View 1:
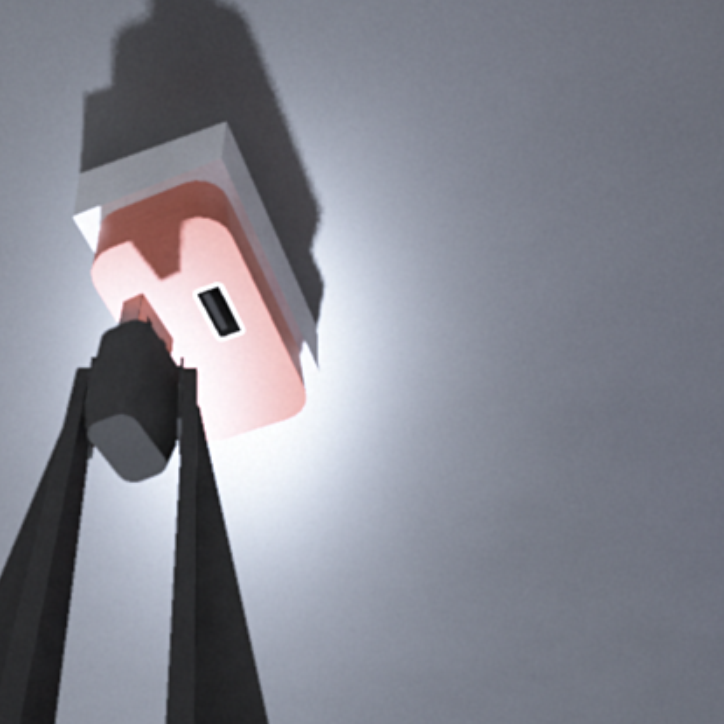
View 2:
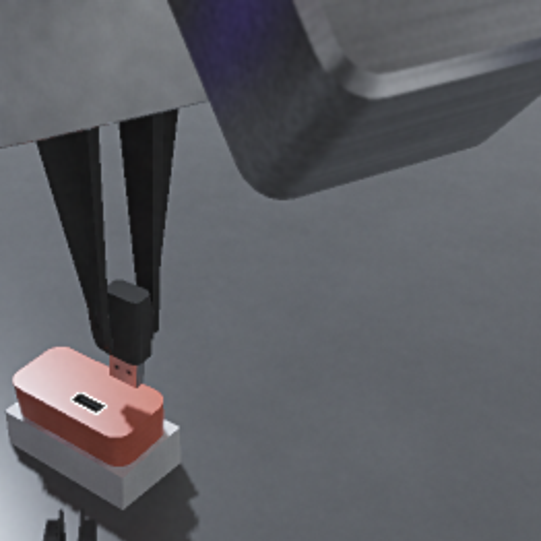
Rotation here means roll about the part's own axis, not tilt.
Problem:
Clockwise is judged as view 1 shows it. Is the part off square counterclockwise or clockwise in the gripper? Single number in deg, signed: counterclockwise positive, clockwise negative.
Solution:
+27
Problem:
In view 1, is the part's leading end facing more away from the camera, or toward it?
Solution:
Away
